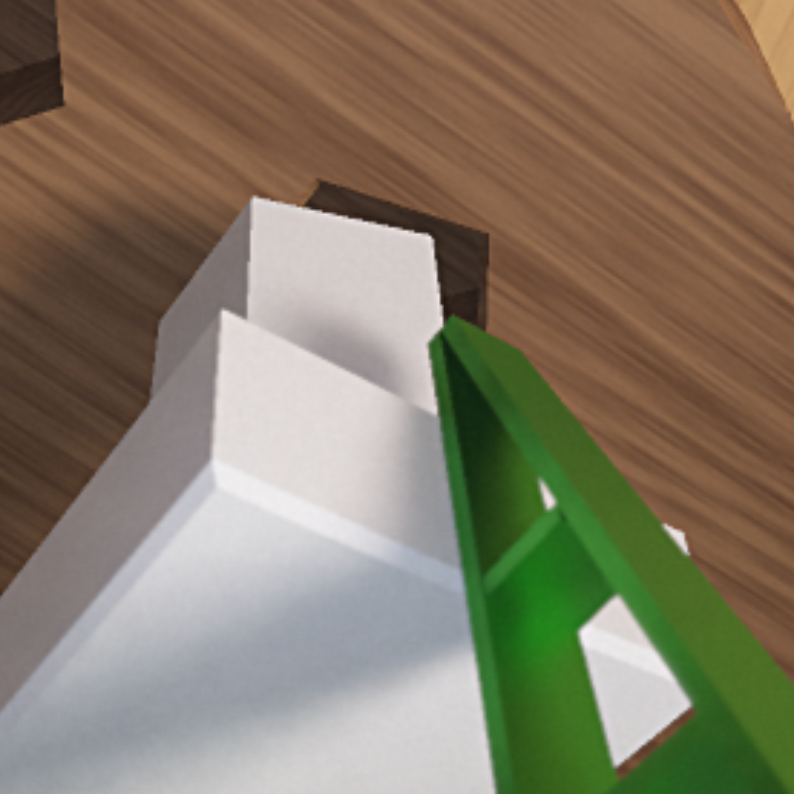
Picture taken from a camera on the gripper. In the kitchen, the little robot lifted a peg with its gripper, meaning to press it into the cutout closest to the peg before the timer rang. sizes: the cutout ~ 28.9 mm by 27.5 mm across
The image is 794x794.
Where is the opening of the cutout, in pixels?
(365, 310)
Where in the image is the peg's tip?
(310, 308)
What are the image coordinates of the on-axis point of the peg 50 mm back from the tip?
(315, 704)
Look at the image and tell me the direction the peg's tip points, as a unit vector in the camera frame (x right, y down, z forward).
[-0.02, -0.49, 0.87]
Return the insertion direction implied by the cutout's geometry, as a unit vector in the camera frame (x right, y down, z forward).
[0.11, -0.36, 0.93]
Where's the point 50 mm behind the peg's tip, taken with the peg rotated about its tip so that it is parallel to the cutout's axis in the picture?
(222, 634)
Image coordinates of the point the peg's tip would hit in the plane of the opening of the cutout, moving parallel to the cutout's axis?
(325, 249)
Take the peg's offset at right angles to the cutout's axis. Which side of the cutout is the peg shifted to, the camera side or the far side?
The camera side, 6.1 mm.
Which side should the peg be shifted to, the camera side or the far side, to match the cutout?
The far side, 6.1 mm.
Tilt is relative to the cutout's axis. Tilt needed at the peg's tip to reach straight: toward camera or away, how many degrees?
Away, 6.6°
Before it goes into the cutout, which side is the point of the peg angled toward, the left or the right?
It's angled toward the left.
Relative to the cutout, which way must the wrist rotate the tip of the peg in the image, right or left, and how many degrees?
Right, 9.1 degrees
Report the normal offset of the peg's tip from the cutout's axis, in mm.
8.3 mm
